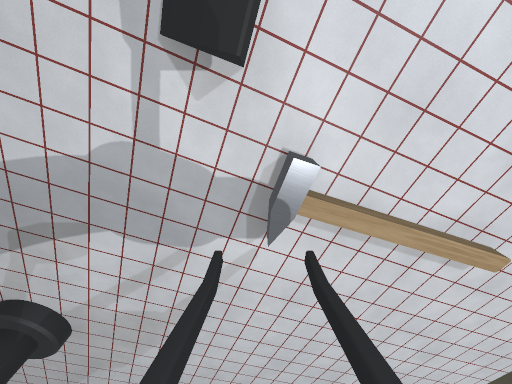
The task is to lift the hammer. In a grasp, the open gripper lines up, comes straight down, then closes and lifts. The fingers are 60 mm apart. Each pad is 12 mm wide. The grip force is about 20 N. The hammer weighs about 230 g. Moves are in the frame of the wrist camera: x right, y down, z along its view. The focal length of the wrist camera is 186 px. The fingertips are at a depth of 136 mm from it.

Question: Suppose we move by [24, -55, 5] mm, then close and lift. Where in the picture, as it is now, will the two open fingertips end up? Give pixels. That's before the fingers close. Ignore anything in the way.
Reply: [255, 181] and [334, 181]

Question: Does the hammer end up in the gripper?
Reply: Yes

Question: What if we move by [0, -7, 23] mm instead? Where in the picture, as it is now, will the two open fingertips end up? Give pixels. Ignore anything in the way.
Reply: [226, 239] and [297, 239]

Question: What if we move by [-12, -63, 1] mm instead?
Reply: [206, 170] and [288, 171]
